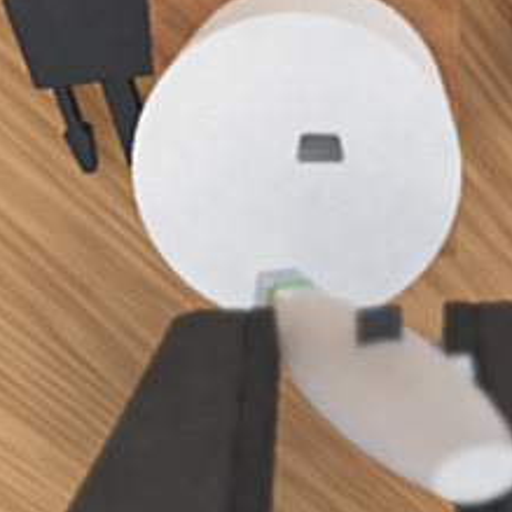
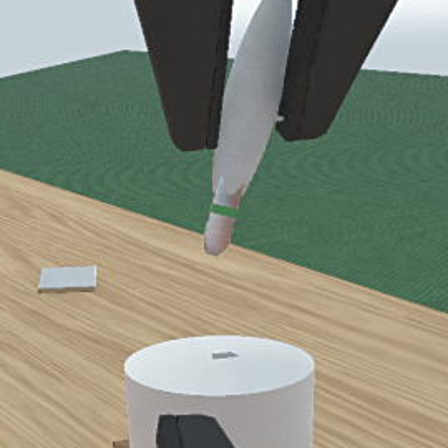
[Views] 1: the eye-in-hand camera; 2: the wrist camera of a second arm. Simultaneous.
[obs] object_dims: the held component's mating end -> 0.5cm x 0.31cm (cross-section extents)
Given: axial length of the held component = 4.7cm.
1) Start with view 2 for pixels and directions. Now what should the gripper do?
Tilt the held component's rear end 16 degrees left and 14 degrees towards the camera, pivoting on its tip. Shift the held component 2.0 mm right and 7.2 mm away from the camera. Then slide it straight in.
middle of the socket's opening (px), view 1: (320, 147)
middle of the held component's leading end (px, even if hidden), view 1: (271, 279)
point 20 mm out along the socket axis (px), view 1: (312, 207)
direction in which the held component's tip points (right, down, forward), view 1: [-0.34, -0.15, 0.93]
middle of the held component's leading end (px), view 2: (210, 254)
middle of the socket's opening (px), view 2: (223, 355)
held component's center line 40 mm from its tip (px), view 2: (267, 38)
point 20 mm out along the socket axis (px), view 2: (221, 260)
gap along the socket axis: 22.4 mm
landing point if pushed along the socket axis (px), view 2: (213, 366)
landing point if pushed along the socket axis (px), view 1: (287, 201)
